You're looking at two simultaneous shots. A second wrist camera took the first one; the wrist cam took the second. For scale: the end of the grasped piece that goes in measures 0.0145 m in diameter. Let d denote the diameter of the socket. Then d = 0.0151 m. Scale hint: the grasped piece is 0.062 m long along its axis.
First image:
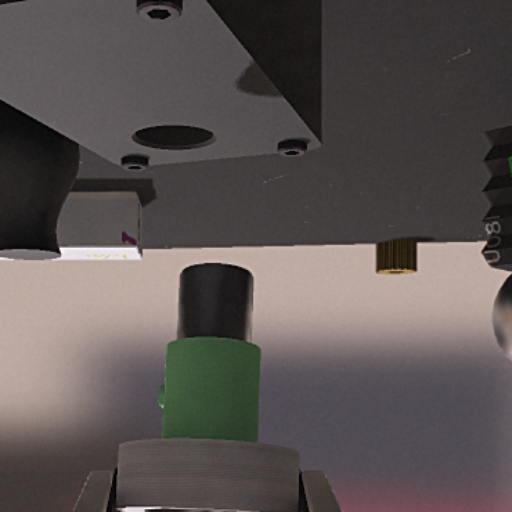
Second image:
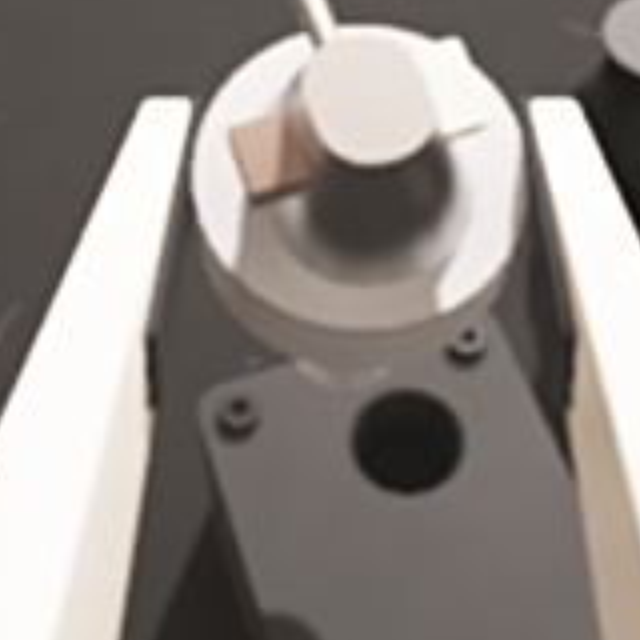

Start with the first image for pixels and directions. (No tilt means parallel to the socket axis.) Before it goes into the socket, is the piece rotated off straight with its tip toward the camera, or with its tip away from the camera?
It's rotated with its tip away from the camera.

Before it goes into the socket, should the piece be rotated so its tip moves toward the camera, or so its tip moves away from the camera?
It should be rotated so its tip moves toward the camera.

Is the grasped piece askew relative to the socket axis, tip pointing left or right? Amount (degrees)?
3° right

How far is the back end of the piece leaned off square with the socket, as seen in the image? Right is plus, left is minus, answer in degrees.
-3°

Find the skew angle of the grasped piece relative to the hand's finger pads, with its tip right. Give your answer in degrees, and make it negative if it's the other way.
2

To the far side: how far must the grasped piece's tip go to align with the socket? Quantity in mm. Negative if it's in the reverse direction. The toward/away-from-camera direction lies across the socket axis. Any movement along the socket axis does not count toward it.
-0.9
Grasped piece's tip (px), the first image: (216, 274)
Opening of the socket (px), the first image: (174, 138)
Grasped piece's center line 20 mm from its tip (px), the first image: (212, 375)
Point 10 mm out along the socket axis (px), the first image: (174, 190)
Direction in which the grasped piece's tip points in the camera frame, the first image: [0.04, -0.99, 0.16]
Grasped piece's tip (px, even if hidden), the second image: (345, 334)
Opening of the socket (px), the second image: (406, 441)
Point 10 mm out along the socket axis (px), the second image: (408, 405)
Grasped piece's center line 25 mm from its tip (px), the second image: (353, 254)
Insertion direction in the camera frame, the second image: [0.00, 0.68, 0.73]
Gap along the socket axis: 26.1 mm
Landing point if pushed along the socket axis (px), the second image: (346, 435)
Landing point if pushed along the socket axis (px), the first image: (216, 139)

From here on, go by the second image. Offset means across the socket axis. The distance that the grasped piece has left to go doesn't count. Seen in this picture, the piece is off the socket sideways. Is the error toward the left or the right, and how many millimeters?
Toward the left, 8.2 mm

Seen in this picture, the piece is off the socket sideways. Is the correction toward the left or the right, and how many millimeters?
Toward the right, 8.2 mm
